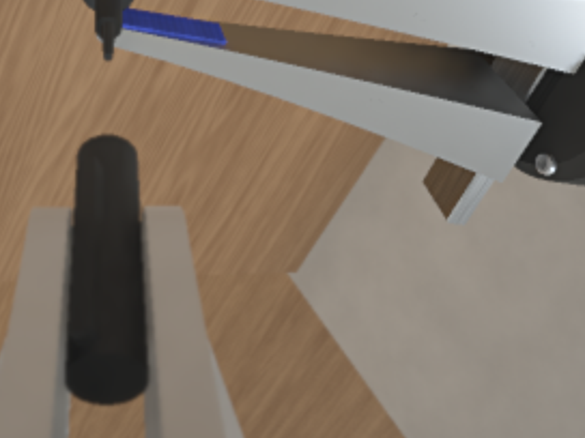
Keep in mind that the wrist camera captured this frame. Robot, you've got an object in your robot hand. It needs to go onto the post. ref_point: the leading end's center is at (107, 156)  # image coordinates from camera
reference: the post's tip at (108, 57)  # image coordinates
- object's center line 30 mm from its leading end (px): (106, 331)
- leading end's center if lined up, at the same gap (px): (107, 157)
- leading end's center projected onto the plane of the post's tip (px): (107, 57)

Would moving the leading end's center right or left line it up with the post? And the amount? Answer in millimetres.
0 mm

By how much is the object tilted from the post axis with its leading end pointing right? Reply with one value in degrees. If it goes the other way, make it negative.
0
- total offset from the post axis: 0 mm
